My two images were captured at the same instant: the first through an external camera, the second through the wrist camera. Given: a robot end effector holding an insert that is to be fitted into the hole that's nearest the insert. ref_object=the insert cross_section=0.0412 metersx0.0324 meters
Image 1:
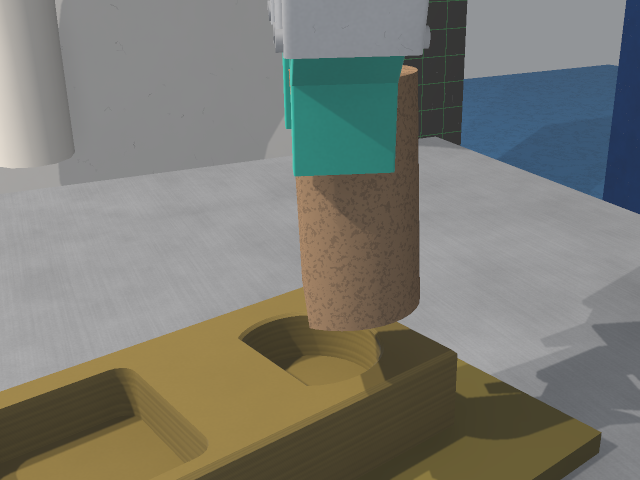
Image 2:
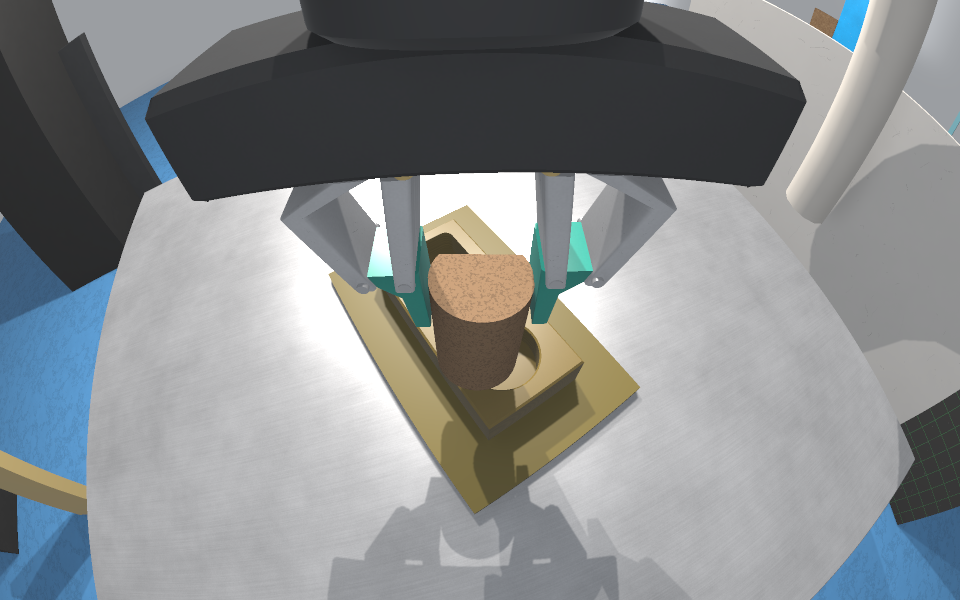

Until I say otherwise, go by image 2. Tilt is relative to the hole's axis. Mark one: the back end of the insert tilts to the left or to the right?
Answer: right
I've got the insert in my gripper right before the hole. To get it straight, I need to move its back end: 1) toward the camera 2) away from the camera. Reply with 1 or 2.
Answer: 1
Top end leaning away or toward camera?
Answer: away
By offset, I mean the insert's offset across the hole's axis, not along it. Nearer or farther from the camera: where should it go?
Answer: farther
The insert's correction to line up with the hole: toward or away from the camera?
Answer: Away
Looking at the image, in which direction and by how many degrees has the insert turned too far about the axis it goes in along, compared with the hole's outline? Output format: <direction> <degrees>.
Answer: clockwise 33
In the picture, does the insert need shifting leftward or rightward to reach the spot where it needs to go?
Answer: It needs shifting rightward.
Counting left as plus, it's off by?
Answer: 13.3 mm
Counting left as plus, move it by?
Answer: -13.3 mm
